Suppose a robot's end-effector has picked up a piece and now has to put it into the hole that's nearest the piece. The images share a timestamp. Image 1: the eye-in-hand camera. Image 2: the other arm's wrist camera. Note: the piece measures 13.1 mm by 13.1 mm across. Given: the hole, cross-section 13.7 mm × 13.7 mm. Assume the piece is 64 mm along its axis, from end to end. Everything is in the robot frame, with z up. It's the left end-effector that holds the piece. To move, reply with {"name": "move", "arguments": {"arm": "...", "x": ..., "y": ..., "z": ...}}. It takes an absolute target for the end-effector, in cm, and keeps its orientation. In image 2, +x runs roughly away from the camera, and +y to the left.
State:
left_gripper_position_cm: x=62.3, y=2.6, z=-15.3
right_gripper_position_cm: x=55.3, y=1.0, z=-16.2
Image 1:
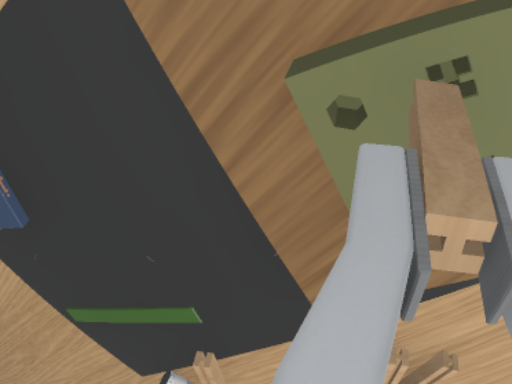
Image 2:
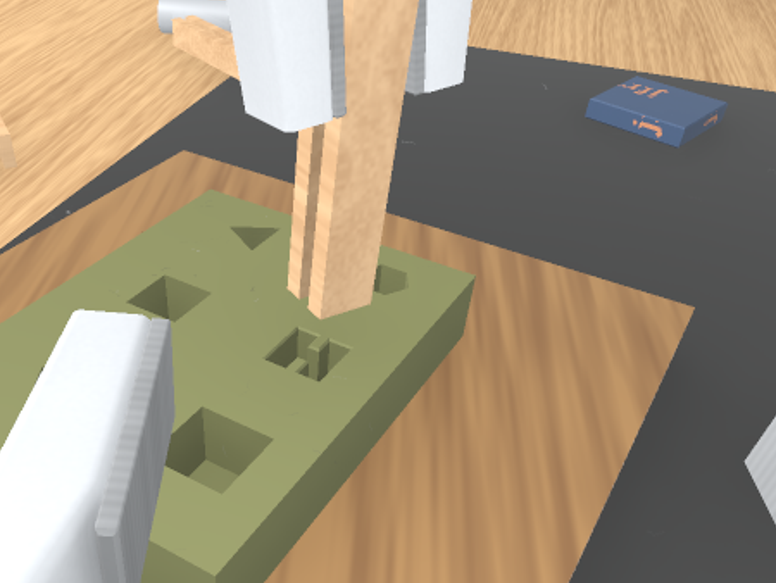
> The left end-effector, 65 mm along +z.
{"name": "move", "arguments": {"arm": "left", "x": 62.3, "y": 2.6, "z": -8.8}}

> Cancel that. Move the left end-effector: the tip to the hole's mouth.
{"name": "move", "arguments": {"arm": "left", "x": 61.6, "y": 3.0, "z": -16.4}}
